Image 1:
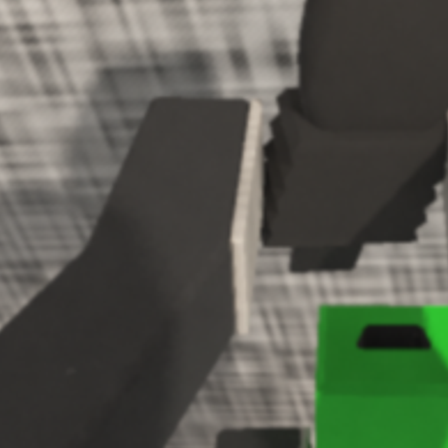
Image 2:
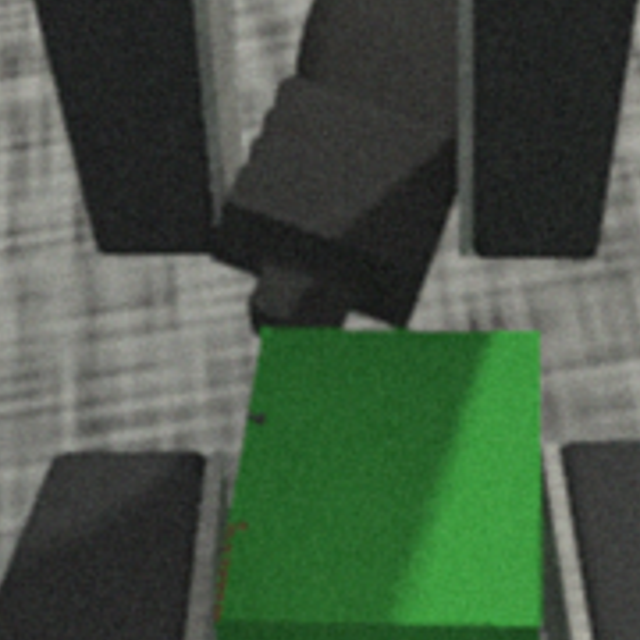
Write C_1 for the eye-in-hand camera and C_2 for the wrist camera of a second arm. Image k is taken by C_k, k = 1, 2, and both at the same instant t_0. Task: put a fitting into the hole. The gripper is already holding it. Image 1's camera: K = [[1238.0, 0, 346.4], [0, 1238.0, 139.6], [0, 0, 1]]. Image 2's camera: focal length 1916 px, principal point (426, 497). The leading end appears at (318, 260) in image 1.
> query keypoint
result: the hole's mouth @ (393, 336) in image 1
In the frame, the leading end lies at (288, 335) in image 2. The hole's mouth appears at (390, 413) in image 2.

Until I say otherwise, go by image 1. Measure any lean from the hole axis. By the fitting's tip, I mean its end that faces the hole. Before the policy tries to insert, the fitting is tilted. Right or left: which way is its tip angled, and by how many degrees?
Left, 13 degrees
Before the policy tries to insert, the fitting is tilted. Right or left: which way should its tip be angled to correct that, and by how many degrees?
Right, 13 degrees
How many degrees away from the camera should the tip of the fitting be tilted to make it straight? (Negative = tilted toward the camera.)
-12°
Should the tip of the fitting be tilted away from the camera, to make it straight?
No
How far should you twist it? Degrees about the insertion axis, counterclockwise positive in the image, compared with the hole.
-16
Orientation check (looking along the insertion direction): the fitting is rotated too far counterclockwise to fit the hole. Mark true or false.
True
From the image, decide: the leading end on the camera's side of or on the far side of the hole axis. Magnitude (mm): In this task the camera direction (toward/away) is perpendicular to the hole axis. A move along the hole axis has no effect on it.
far side, 1 mm
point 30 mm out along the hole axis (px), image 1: (403, 95)
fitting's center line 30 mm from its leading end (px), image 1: (395, 44)
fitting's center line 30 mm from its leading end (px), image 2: (401, 67)
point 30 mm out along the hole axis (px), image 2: (410, 178)
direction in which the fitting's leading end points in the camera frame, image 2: [-0.26, 0.78, -0.57]
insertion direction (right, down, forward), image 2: [-0.04, 0.66, -0.75]
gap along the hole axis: 10 mm
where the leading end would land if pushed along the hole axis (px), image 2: (275, 419)
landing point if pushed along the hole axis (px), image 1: (319, 331)
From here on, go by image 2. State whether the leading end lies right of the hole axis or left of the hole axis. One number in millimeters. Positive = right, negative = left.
-8
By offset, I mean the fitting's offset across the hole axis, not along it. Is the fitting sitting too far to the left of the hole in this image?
Yes
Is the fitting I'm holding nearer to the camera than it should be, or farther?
It's farther than it should be.
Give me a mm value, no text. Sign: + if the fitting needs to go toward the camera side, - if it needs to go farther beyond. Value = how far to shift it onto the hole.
2
